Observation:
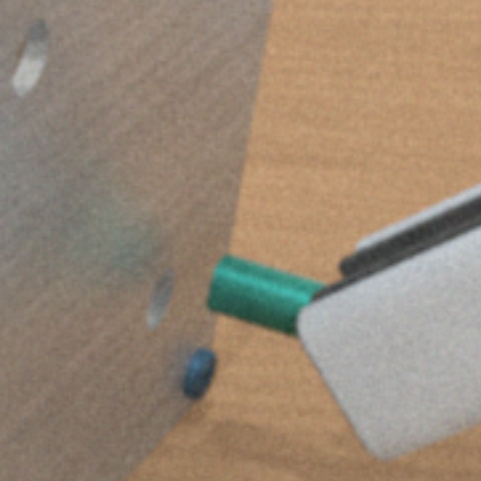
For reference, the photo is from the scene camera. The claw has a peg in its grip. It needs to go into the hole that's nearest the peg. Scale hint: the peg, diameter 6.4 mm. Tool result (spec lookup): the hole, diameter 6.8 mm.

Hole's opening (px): x=160, y=298
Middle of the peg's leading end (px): x=218, y=282
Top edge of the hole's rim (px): x=170, y=268
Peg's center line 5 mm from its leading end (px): x=262, y=296
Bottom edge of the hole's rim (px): x=150, y=329
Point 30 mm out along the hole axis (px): x=435, y=390
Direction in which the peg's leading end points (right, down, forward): [-0.88, -0.29, 0.38]
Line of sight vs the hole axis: 73°
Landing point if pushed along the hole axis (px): x=184, y=271
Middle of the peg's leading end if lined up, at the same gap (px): x=195, y=310

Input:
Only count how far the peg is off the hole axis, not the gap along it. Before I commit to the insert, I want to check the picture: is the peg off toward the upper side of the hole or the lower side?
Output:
It's off toward the upper side in the picture.

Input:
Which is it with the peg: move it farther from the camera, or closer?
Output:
Move it closer to the camera, 4.9 mm.
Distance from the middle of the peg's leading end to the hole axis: 6.1 mm
